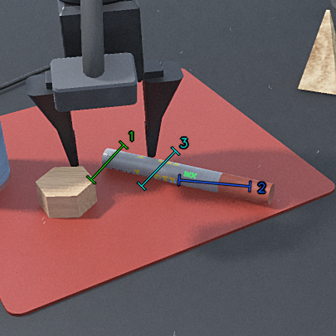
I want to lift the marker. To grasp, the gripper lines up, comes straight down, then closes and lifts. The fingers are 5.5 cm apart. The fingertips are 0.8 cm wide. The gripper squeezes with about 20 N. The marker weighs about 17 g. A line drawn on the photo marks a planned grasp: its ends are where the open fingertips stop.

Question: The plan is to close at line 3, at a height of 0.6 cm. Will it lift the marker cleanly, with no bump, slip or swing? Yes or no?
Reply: Yes
